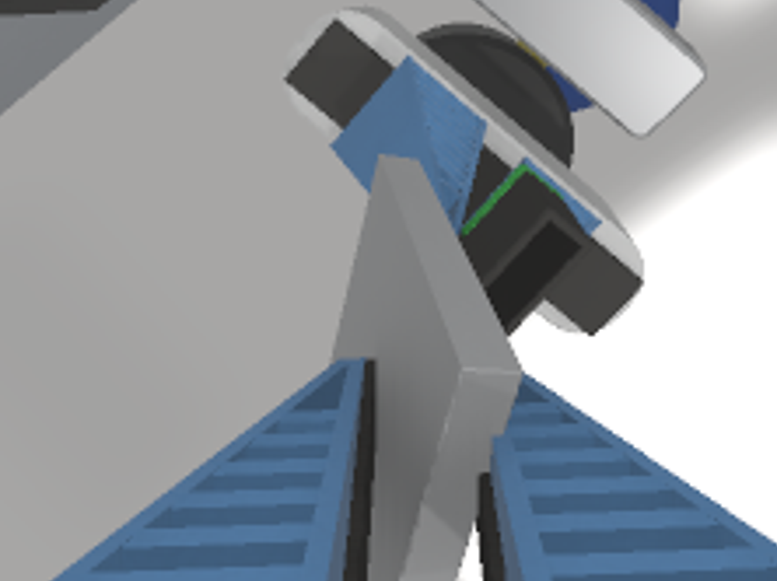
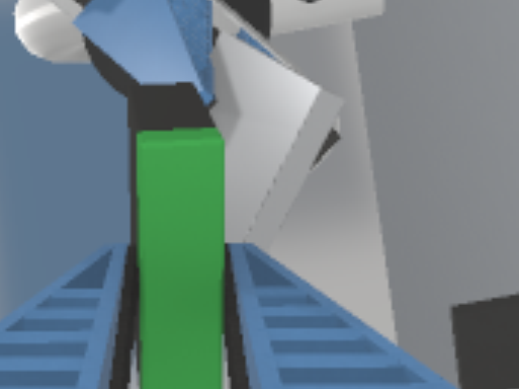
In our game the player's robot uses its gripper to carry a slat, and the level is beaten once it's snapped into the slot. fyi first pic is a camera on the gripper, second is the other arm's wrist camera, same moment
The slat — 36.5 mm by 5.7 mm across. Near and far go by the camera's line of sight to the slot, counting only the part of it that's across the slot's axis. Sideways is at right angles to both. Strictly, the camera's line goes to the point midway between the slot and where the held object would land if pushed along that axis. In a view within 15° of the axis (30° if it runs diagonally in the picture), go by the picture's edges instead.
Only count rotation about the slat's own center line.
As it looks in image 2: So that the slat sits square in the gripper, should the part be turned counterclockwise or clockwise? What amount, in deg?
14.7 deg clockwise

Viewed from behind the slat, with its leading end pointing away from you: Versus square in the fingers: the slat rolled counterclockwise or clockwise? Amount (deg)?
14.7 deg clockwise
